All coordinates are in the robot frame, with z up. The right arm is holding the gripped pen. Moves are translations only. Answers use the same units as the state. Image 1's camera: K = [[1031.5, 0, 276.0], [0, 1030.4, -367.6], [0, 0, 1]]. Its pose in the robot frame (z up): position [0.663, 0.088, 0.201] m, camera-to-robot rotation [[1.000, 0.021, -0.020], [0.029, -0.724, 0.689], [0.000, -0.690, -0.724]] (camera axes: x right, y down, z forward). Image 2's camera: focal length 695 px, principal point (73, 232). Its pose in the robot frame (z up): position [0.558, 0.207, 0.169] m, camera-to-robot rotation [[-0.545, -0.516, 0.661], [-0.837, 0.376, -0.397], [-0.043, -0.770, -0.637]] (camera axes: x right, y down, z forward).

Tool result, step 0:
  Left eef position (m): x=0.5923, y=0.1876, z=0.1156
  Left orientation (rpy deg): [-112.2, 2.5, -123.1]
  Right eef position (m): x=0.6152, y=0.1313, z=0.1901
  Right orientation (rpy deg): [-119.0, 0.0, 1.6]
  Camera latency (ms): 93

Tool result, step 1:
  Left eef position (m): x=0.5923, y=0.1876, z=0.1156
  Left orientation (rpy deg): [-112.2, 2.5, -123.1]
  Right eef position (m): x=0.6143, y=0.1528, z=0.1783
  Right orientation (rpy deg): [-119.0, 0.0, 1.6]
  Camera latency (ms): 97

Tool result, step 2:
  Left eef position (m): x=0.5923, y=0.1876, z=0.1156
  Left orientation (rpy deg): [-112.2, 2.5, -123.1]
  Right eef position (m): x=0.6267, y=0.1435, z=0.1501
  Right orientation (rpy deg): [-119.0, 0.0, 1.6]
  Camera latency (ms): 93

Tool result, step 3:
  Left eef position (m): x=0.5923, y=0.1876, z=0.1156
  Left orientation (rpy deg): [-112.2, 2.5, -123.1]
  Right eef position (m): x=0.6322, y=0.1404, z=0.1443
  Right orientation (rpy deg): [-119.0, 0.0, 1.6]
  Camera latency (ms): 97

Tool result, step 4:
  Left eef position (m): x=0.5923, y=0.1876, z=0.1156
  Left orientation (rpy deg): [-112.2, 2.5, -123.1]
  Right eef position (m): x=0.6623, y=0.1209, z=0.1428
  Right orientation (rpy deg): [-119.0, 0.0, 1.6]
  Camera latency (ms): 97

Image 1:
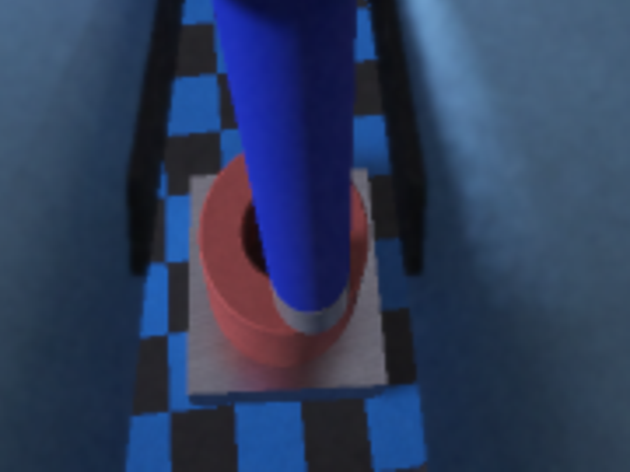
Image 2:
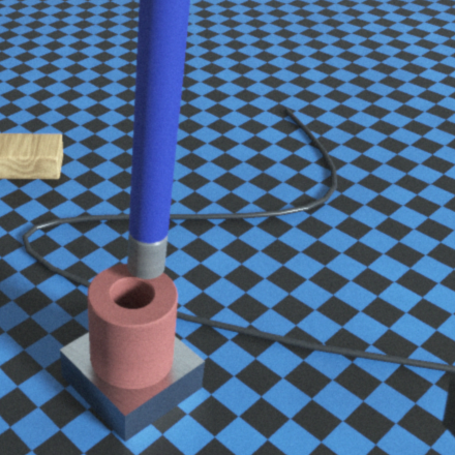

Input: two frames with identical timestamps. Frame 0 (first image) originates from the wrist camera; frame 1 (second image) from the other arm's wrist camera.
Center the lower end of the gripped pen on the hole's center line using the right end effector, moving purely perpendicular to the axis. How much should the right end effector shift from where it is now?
x=-0.0038, y=0.0074, z=0.0000

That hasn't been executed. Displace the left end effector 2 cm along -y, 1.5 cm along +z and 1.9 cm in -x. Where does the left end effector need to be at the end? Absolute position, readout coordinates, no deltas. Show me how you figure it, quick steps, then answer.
Now at x=0.5923, y=0.1876, z=0.1156
Move by x=-0.0190, y=-0.0200, z=0.0150
x: 0.5923 - 0.0190 = 0.5733
y: 0.1876 - 0.0200 = 0.1676
z: 0.1156 + 0.0150 = 0.1306
Answer: x=0.5733, y=0.1676, z=0.1306

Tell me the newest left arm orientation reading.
[-112.2, 2.5, -123.1]
